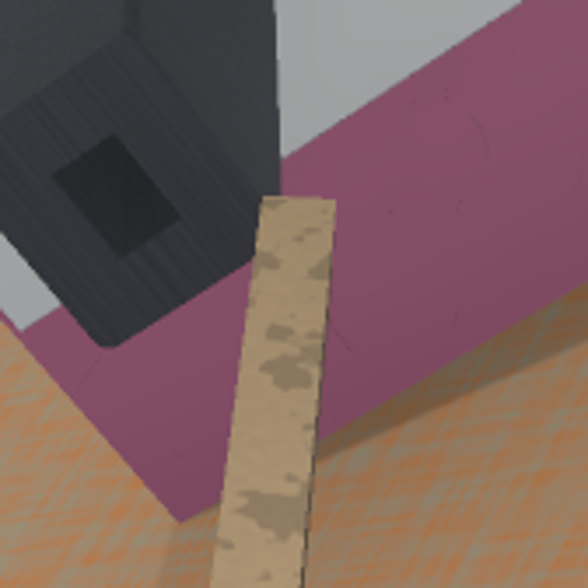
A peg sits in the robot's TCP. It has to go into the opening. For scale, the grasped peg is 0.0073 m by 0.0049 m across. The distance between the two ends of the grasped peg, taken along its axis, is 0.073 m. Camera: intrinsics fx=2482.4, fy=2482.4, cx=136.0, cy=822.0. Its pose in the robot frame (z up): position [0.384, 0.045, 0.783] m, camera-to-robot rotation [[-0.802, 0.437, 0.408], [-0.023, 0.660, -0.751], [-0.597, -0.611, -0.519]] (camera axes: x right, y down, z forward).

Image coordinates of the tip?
(297, 245)
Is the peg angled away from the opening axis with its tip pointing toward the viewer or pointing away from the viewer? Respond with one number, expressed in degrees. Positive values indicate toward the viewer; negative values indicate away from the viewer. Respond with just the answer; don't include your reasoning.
3.4
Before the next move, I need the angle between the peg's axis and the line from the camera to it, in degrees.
31.8°
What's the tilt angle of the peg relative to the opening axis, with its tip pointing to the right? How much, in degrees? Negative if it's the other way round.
4.6
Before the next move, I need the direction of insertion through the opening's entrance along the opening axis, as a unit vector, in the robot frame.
[0.00, -1.00, 0.00]
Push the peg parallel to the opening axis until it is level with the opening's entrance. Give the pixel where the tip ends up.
(294, 186)
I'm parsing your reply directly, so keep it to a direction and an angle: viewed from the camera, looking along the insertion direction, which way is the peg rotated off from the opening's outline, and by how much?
clockwise 36.7°
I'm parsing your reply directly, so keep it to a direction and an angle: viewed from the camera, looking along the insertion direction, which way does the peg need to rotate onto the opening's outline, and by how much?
counterclockwise 36.7°
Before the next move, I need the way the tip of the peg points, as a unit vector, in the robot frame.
[-0.10, -0.99, 0.00]
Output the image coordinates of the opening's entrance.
(116, 198)
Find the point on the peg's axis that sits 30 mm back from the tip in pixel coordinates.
(266, 521)
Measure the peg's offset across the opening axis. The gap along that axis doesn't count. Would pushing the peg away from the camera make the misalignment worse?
No
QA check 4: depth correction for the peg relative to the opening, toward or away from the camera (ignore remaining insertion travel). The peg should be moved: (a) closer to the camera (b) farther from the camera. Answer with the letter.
b
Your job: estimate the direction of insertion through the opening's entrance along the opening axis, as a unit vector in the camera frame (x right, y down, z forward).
[0.03, -0.66, 0.75]
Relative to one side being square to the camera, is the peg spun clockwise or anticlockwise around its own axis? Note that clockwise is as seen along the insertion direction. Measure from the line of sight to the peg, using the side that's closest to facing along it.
Anticlockwise
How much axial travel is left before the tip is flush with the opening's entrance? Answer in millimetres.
8 mm
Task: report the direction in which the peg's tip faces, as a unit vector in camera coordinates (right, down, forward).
[0.11, -0.70, 0.70]
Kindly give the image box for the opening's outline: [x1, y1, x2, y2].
[51, 134, 181, 260]
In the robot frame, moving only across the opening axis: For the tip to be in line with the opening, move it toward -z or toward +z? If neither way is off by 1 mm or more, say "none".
+z
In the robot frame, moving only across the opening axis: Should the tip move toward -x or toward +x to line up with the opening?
+x
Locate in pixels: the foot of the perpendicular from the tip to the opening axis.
(112, 257)
